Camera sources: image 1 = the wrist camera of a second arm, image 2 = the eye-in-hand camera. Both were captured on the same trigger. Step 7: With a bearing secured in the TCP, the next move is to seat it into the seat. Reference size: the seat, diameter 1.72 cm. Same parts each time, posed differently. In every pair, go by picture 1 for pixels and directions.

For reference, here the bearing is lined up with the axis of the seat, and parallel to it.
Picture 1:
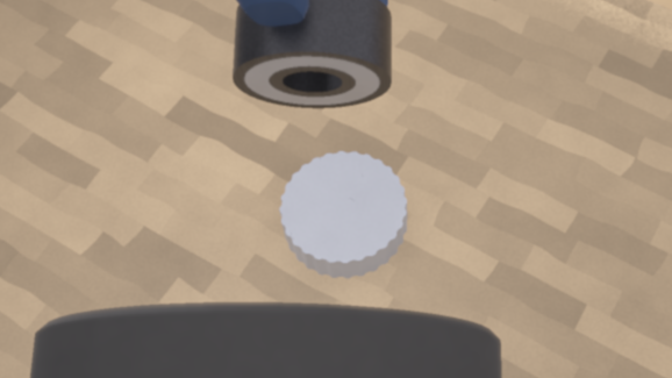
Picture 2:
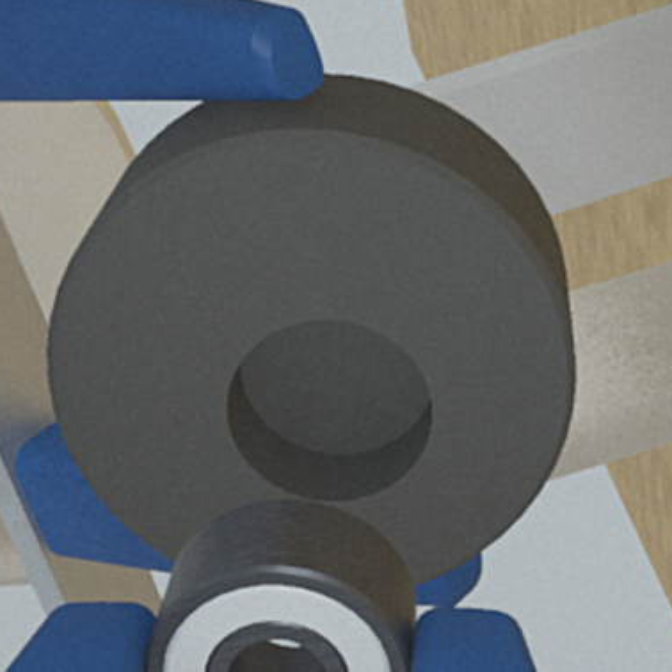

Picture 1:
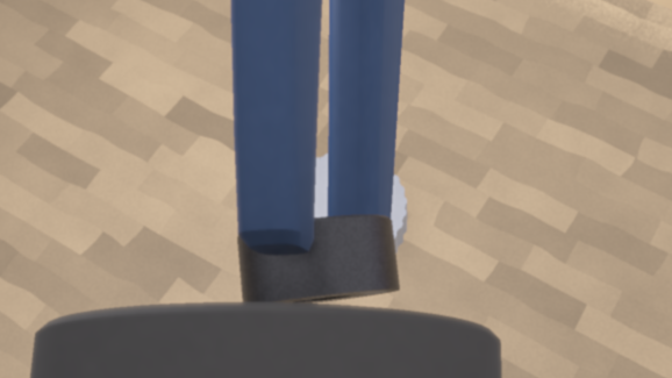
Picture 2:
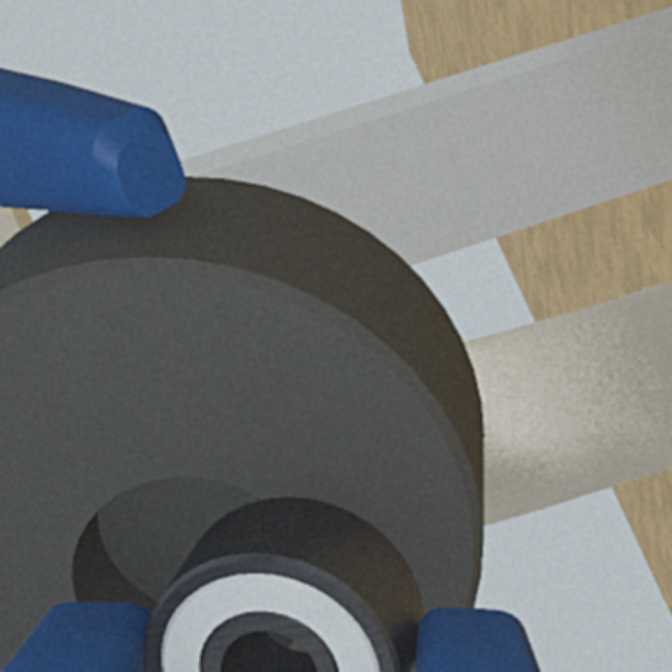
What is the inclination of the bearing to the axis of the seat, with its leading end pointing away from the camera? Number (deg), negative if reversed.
7
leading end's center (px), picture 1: (322, 299)
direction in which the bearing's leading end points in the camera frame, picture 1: [0.12, 0.97, -0.21]

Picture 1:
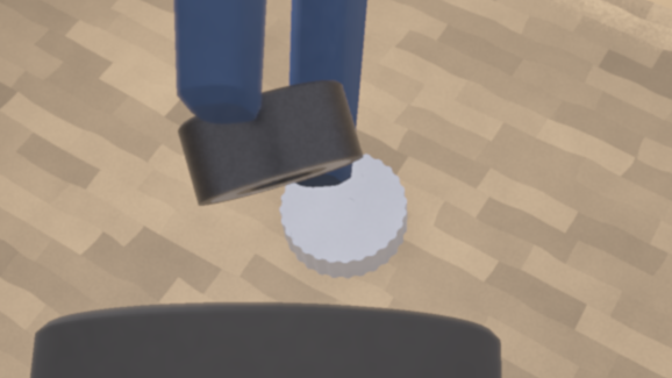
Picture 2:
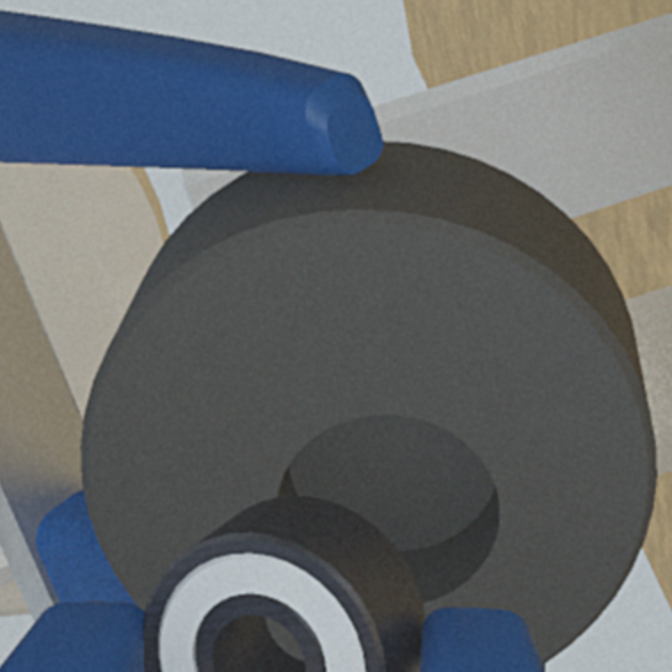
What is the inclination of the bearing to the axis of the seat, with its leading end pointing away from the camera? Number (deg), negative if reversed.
11
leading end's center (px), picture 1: (281, 181)
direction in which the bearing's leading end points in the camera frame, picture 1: [0.29, 0.95, -0.10]

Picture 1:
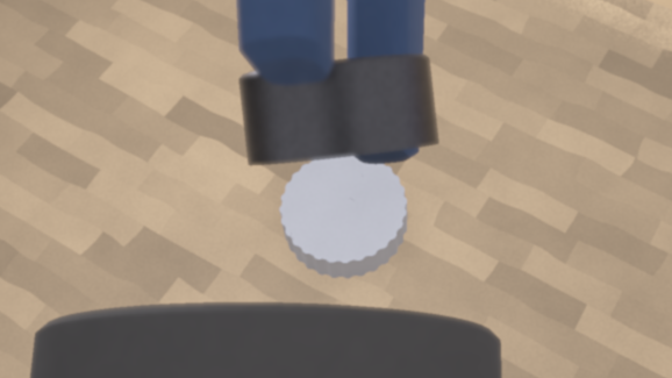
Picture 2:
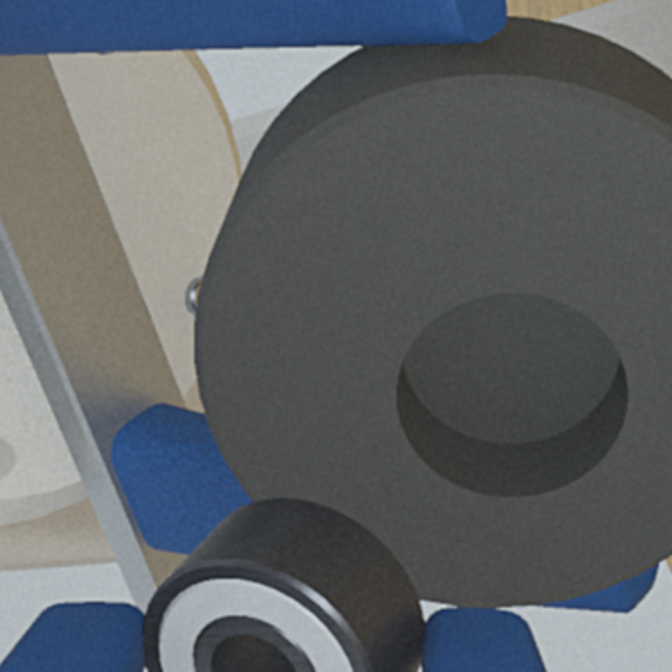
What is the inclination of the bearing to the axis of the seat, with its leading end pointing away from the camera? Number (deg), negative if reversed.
18
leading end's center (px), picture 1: (344, 153)
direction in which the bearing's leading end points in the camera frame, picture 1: [0.11, 0.99, 0.00]

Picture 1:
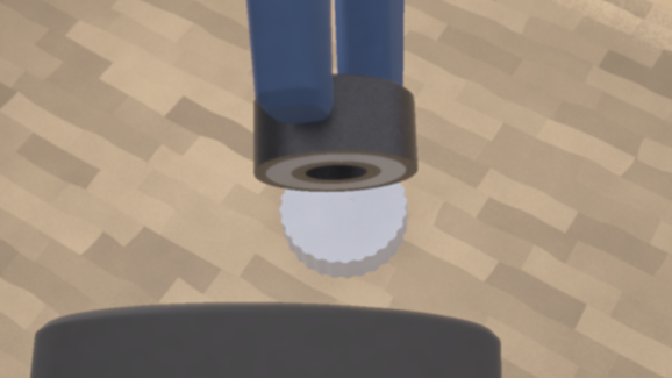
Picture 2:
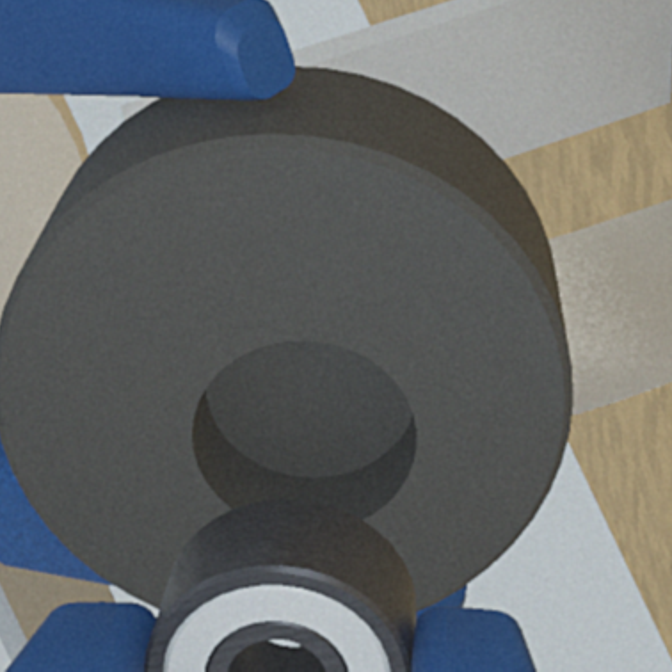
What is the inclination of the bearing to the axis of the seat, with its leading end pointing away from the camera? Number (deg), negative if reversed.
1
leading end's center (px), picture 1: (336, 172)
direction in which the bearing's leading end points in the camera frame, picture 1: [0.04, 0.95, -0.30]
